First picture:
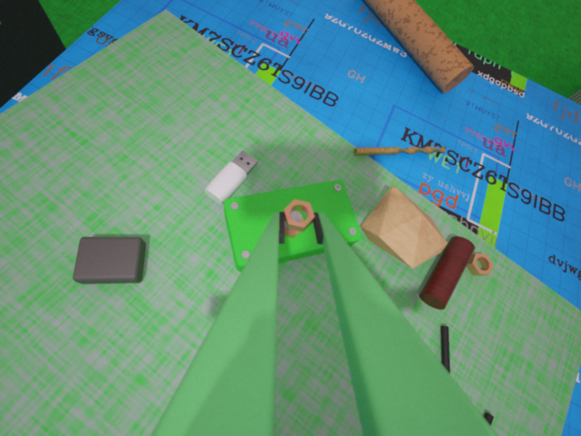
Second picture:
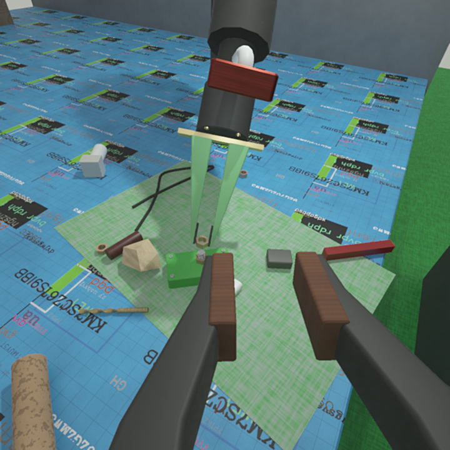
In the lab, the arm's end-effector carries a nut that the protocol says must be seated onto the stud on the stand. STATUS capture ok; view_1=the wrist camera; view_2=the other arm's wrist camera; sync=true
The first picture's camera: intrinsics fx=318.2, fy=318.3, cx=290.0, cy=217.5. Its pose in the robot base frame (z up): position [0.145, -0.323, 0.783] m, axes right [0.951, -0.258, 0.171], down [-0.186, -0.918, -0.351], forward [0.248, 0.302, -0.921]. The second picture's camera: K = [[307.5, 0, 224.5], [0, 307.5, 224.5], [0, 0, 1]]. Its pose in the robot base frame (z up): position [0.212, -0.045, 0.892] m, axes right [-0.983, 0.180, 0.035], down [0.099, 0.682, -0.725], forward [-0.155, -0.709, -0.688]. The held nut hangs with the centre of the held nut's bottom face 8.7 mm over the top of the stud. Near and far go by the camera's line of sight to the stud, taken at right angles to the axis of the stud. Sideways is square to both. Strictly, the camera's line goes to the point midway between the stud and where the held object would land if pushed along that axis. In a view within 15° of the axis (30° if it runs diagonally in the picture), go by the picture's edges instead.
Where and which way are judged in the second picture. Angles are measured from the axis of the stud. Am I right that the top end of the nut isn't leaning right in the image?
No
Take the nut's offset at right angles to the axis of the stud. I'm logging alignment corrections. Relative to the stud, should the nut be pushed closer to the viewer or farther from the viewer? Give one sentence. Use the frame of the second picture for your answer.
It should be pushed closer to the viewer.
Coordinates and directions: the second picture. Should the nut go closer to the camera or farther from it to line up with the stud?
Closer
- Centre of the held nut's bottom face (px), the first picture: (298, 218)
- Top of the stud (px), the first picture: (294, 217)
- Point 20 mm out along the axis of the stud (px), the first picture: (302, 202)
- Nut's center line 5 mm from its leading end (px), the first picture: (299, 214)
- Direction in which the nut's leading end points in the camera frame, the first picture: [-0.03, 0.37, 0.93]
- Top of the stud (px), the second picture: (201, 251)
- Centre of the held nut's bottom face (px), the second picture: (201, 244)
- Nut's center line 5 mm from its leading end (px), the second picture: (202, 241)
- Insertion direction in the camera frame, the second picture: [-0.04, 0.73, 0.69]
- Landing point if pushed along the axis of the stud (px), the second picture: (201, 249)
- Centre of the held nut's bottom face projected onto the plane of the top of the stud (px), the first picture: (295, 224)
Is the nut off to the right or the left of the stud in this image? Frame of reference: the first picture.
The right
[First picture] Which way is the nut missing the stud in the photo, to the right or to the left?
It's missing it to the right.
